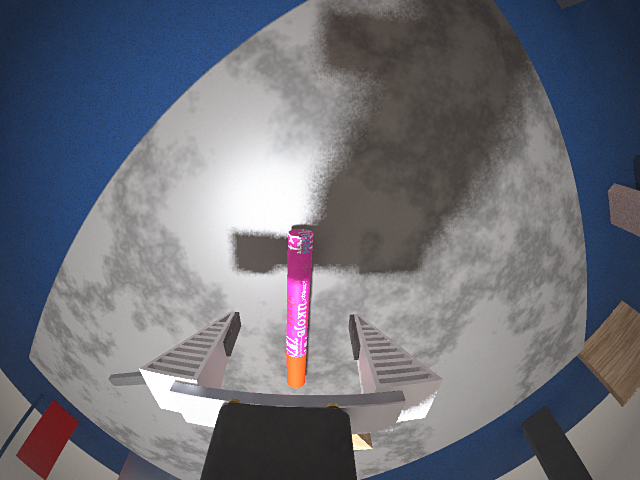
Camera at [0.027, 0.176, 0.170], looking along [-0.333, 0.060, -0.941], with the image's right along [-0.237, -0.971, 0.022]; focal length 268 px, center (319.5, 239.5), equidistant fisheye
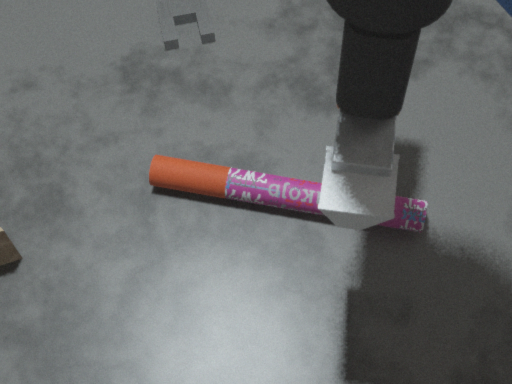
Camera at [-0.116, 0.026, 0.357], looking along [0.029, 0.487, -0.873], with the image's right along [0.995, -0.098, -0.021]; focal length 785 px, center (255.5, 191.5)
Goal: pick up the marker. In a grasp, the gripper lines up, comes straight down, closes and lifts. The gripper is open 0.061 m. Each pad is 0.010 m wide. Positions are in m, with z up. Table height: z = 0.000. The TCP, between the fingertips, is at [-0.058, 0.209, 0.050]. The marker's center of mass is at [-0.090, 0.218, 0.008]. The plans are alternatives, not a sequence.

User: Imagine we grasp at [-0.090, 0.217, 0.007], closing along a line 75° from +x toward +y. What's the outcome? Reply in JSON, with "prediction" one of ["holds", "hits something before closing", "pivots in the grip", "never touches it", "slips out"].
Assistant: {"prediction": "holds"}

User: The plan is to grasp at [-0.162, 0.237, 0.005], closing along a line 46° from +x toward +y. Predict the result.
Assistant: It slips out as the fingers close.

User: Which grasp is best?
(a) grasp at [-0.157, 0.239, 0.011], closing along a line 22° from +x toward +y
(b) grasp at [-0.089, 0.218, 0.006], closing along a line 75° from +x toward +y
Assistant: (b)

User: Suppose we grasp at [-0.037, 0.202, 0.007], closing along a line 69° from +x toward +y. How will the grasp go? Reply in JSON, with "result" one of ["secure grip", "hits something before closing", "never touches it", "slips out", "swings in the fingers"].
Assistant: {"result": "secure grip"}

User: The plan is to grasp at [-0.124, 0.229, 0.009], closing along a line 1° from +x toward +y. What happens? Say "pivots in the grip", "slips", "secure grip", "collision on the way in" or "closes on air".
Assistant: collision on the way in

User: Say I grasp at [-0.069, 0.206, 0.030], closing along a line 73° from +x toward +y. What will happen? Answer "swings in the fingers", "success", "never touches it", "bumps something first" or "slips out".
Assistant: never touches it

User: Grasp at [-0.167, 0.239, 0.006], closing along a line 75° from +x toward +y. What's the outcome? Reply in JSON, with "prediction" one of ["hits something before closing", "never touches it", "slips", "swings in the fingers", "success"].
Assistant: {"prediction": "never touches it"}

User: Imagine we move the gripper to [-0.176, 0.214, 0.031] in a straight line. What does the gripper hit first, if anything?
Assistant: Nothing

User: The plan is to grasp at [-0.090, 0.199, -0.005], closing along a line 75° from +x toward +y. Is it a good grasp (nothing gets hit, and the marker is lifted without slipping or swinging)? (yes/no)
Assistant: no
